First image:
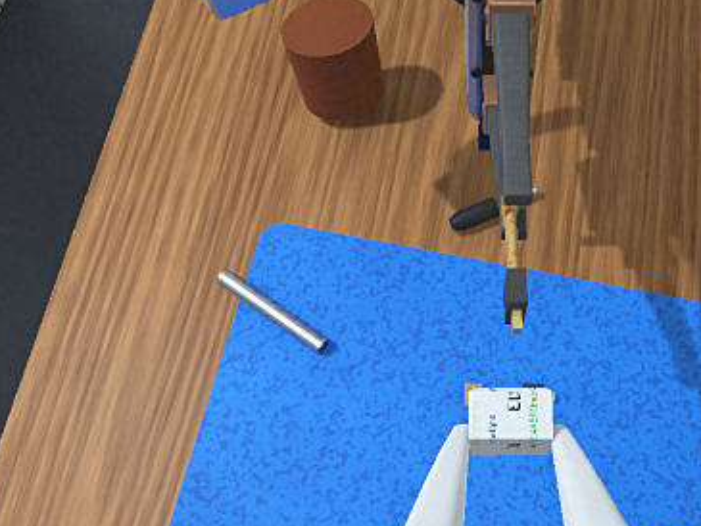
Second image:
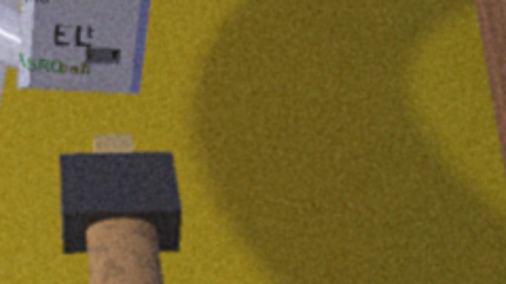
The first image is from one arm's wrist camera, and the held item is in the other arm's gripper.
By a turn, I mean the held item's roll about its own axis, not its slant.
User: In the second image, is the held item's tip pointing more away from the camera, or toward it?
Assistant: Away
